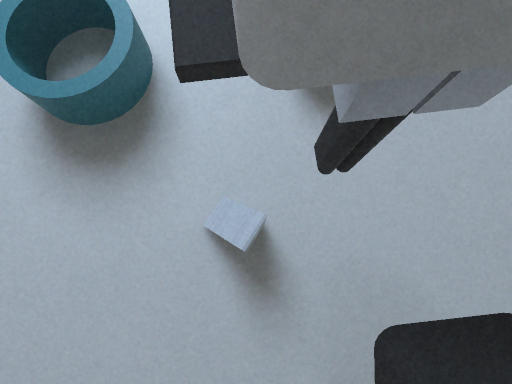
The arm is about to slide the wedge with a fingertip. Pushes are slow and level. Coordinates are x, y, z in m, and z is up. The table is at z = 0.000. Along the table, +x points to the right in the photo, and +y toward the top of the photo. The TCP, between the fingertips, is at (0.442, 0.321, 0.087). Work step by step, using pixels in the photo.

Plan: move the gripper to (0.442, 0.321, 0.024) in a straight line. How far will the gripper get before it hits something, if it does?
Path of the gripper's tip: (332, 156) to (312, 182)
Height above the table: 0.087 m to 0.024 m
Nothing is in the way.
Answer: All the way
